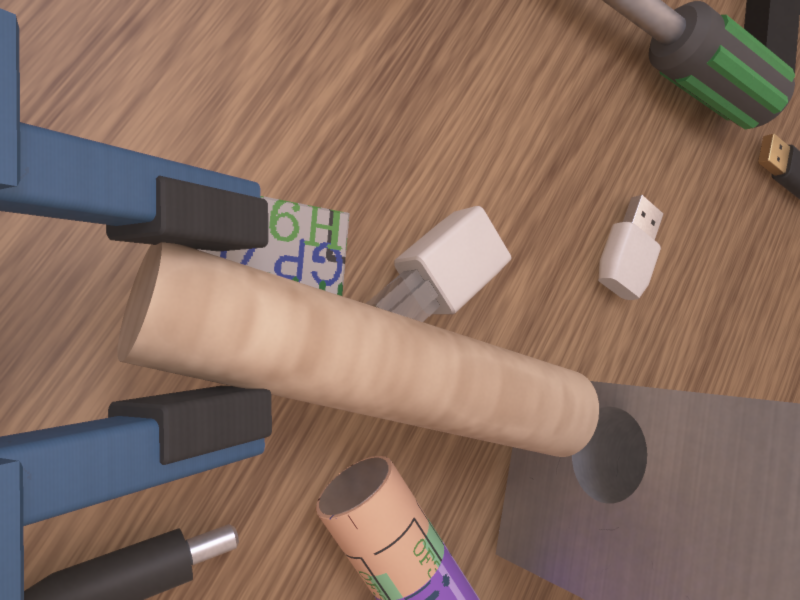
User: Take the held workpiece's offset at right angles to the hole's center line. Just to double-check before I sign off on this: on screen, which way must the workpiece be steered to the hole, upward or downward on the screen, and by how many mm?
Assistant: Downward, 8.0 mm

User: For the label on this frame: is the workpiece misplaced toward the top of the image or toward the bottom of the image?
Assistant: Top

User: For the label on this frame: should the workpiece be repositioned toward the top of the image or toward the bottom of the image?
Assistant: Bottom

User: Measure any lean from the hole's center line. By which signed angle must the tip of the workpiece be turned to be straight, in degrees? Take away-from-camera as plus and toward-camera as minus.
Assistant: -2°

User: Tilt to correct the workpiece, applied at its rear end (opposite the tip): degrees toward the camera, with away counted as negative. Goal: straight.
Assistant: -2°

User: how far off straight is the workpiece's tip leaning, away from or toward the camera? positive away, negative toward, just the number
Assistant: +2°

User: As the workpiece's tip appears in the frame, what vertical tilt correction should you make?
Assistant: Tip tilted up

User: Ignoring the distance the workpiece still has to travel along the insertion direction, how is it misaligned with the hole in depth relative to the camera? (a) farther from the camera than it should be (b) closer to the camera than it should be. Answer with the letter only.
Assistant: a
